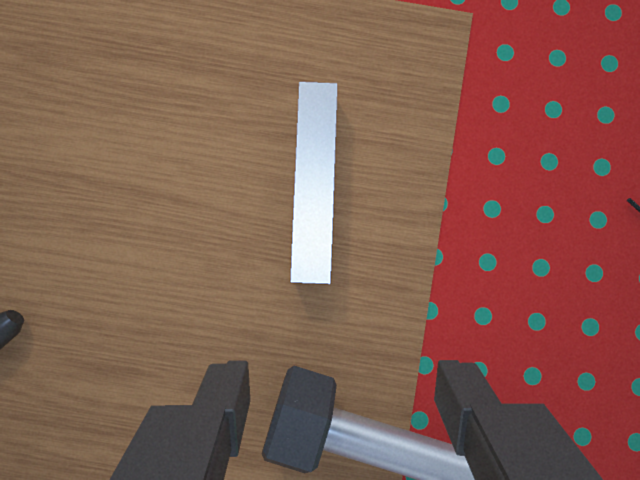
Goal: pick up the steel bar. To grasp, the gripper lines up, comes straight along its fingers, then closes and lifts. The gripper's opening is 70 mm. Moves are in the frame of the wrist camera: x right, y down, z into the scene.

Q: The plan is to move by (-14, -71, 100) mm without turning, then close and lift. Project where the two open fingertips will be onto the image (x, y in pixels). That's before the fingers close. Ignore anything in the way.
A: (255, 211) and (367, 211)

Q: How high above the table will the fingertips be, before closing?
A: 18 mm

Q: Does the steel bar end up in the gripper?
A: Yes.

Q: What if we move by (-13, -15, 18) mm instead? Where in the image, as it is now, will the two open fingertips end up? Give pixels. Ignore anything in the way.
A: (225, 330) and (392, 329)

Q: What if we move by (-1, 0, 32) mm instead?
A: (259, 356) and (413, 356)

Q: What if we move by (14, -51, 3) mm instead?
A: (287, 246) and (469, 245)

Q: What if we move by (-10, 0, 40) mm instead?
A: (243, 351) and (390, 350)
